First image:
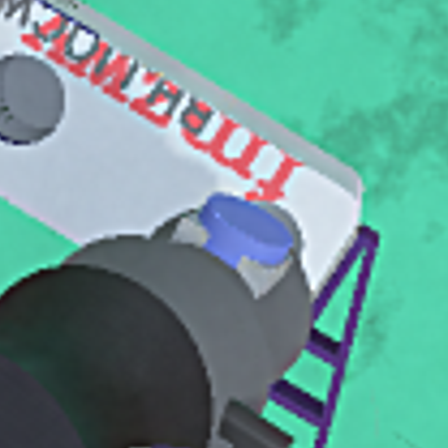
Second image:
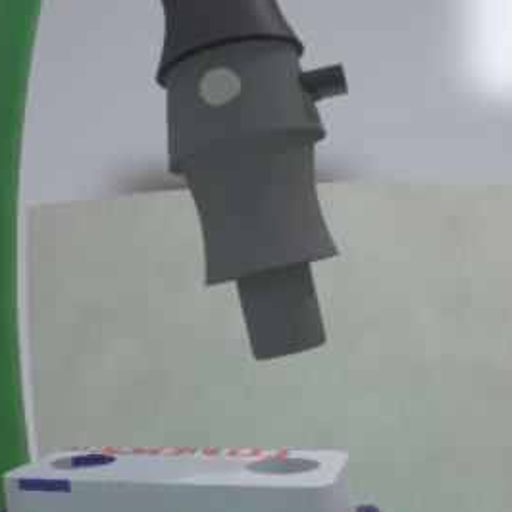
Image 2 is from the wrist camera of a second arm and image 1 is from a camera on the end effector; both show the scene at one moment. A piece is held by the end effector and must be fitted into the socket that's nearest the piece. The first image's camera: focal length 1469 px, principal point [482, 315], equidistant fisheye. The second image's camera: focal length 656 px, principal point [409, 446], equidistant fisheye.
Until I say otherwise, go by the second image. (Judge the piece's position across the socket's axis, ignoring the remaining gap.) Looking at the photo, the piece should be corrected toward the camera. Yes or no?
Yes

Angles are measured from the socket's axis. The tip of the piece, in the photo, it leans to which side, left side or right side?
right

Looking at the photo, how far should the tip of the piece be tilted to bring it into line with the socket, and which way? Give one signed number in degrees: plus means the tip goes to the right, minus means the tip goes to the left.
-13°

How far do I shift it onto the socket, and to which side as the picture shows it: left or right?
2.0 mm to the left

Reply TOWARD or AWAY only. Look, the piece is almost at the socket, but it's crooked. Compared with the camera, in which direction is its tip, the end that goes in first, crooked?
AWAY

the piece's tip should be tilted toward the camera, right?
yes
